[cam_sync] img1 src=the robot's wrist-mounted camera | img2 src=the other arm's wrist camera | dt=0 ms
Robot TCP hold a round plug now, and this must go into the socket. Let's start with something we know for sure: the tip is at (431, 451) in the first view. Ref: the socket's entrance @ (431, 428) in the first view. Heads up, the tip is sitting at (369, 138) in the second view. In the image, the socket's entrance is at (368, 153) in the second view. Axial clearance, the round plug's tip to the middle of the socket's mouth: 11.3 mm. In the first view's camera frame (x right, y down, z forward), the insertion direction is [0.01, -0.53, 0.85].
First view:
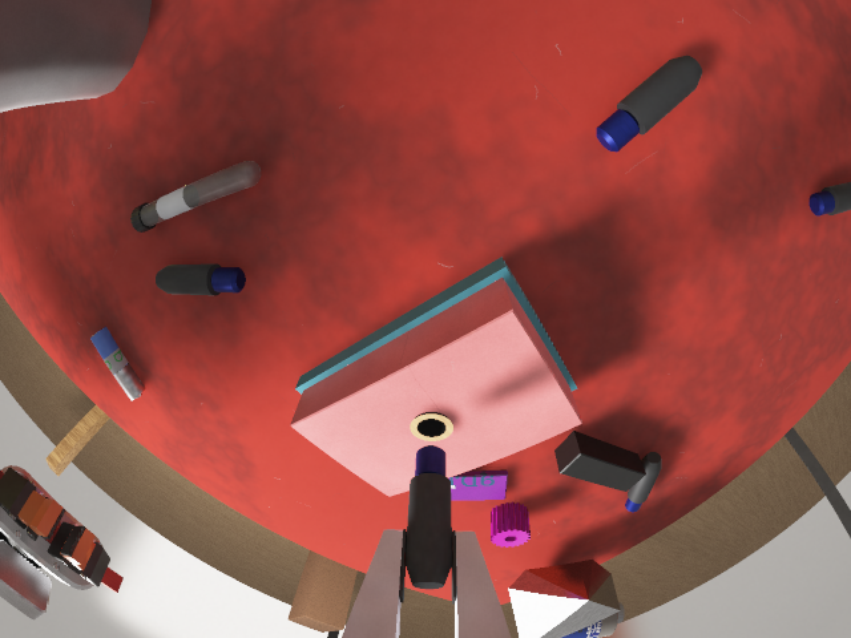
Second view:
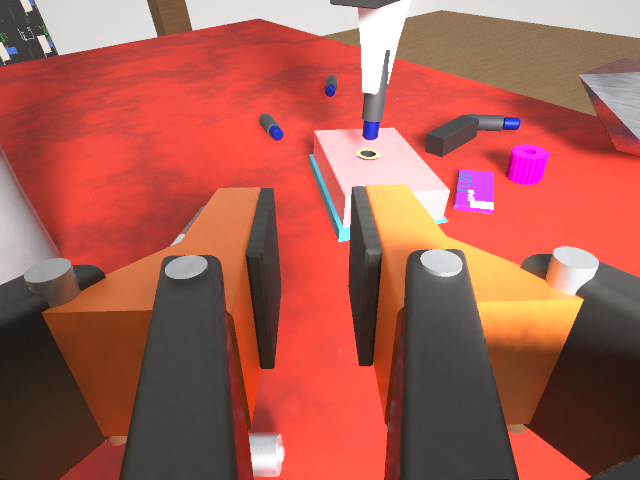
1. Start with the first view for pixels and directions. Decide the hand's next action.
It's lined up and straight, so push it straight in.
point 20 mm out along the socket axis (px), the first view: (430, 471)
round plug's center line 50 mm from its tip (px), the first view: (428, 583)
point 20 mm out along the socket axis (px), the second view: (371, 126)
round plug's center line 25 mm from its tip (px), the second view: (374, 101)
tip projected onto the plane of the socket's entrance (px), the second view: (367, 153)
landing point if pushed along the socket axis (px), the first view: (431, 427)

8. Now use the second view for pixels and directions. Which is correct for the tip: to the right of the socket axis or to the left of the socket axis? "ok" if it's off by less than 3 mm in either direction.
ok
